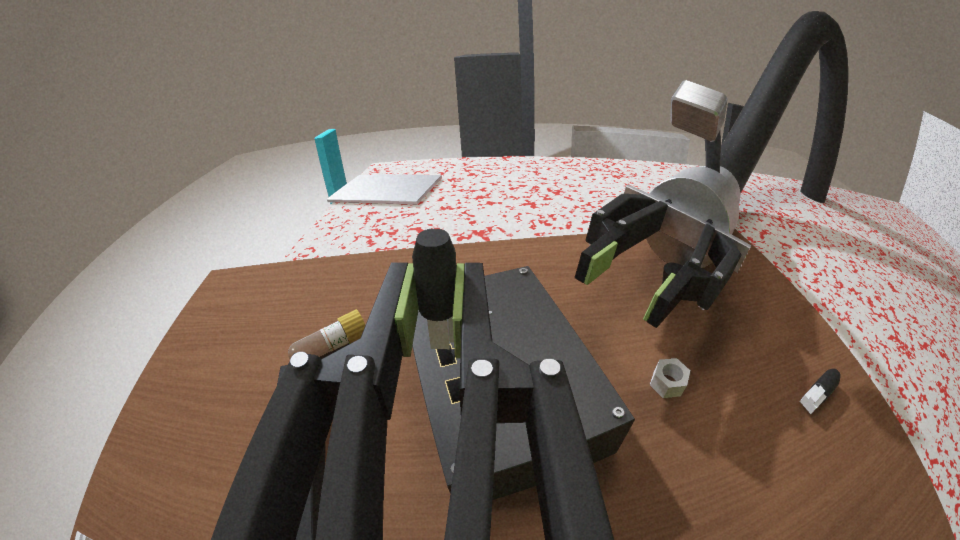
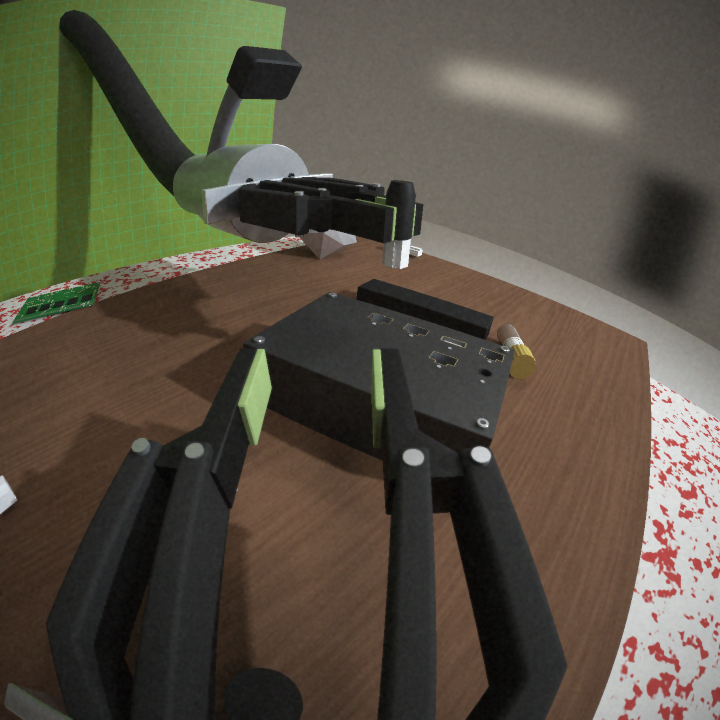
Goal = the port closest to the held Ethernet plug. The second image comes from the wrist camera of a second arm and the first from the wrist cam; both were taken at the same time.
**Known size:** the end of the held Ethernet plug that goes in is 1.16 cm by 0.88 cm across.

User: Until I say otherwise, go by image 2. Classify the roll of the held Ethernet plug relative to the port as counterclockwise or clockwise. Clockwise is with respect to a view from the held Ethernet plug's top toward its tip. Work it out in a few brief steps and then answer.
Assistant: Across its tip, its midline runs from (386, 261) to (403, 268)
Matched to the port, that would run from (384, 262) to (405, 267)
So it's rolled about 16° clockwise
Answer: Clockwise
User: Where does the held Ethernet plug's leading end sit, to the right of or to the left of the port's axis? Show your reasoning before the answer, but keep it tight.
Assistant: Tip at (394, 264), port at (380, 318)
Gap along the axis ≈ 30.6 mm
Pushed straight in, it lands at (386, 318)
Its miss has a component of 6.2 px right
Scale that way ≈ 1.85 px/mm
Offset = 6.2 / 1.85 = 3.4 mm
Answer: Right
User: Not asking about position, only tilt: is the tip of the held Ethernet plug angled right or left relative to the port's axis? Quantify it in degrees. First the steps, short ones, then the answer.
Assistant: Tip at (394, 264)
30 mm back along its center line: (399, 207)
If it were straight, that would be at (403, 207)
The difference has a component of 3.2 px left
At about 2.08 px/mm, that's 3.2 / 2.08 = 1.5 mm
Its top leans asin(1.5 / 30) = 3° that way, so its tip points right
Answer: Right, 3°
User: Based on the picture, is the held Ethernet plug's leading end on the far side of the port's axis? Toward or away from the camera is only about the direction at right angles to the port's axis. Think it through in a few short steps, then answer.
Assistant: Image 2: tip at (394, 264), port at (380, 318)
Image 1: tip at (441, 337), port at (456, 389)
Let g be the gap along the axis, d the offset away from image 2's camera, and s the offset to the right in image 2
s ≈ 3.3 mm
In image 2 it looks 28.0 mm out along the axis: 0.9 g + 0.43 d = 28.0
In image 1 it looks -2.3 mm across the axis (right is positive): -0.9 d - 0.44 s = -2.3
Solving: g = 30.7 mm, d = 0.9 mm
Answer: Yes
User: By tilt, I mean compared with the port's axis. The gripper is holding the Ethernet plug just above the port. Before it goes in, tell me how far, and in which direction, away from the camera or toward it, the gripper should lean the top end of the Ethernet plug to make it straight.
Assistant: 2 degrees, away from the camera
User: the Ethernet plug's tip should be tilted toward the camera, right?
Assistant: yes
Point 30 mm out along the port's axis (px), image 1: (448, 342)
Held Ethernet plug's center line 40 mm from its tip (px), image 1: (433, 245)
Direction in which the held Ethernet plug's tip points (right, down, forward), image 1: [-0.01, 0.80, 0.60]
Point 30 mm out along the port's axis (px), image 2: (388, 265)
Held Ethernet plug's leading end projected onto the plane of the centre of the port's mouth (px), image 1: (450, 386)
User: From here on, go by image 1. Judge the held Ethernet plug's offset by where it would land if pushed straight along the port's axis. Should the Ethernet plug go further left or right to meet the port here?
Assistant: right
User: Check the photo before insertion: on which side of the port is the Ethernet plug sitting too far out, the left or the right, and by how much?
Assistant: The left, 2.3 mm
